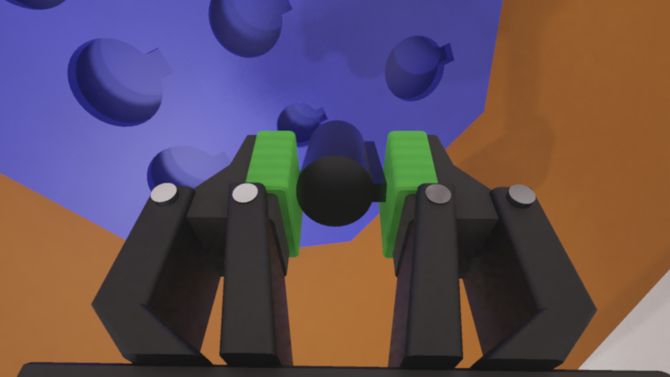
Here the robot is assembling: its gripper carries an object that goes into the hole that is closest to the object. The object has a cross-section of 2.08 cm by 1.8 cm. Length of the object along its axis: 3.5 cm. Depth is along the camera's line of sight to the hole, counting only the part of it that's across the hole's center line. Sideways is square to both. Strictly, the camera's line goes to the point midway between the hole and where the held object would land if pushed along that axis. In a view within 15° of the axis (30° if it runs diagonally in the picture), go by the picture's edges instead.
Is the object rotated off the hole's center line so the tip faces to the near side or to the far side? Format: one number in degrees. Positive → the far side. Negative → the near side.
+5.8

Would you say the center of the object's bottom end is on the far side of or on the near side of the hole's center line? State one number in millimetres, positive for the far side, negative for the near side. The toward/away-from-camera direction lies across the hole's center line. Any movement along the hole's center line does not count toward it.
-0.1

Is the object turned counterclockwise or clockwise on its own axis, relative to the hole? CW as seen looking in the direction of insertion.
Clockwise

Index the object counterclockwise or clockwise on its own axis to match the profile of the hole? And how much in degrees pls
23.7° counterclockwise

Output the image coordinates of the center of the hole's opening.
(299, 126)

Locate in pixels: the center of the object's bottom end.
(336, 148)

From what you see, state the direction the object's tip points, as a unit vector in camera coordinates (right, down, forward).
[0.02, -0.41, 0.91]

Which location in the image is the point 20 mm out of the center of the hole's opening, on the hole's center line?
(304, 140)

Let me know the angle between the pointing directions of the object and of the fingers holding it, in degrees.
25.5

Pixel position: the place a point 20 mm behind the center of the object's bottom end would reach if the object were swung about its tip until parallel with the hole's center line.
(350, 171)

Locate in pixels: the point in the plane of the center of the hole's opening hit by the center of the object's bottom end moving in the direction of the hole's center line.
(319, 117)

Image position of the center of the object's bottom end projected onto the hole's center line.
(310, 159)
